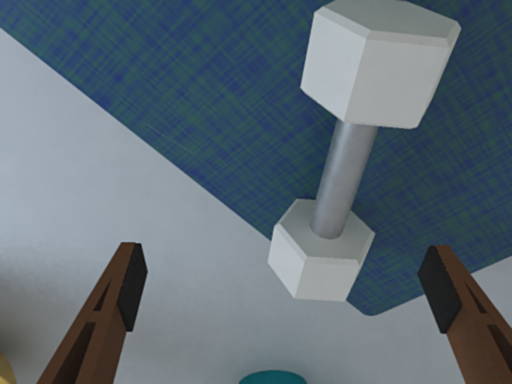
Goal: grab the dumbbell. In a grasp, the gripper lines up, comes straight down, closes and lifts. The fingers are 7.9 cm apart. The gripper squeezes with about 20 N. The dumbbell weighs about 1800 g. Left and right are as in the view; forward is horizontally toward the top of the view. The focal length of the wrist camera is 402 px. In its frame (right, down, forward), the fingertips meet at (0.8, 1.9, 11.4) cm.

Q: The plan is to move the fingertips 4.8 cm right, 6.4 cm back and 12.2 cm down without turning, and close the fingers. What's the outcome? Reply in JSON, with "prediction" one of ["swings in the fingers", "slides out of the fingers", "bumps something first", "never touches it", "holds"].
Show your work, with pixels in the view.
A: Open fingertips: (281, 175) and (408, 177)
Their height above the table: 3.8 cm
Way in: clear.
The fingers overlap it by 0.6 cm from their tips.
They meet a corner or a slope.
That's too steep for friction to hold.
Answer: {"prediction": "slides out of the fingers"}

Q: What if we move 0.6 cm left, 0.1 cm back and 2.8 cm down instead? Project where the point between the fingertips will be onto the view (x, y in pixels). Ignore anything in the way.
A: (261, 196)

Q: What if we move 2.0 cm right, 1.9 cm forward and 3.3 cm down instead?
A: (345, 139)

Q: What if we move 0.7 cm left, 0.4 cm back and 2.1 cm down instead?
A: (258, 218)

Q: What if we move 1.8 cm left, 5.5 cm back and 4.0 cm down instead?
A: (232, 271)

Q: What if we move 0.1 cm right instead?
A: (288, 258)

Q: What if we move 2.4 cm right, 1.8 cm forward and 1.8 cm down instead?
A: (367, 171)

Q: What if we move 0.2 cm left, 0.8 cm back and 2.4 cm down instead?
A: (272, 220)

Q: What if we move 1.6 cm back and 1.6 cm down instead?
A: (279, 253)
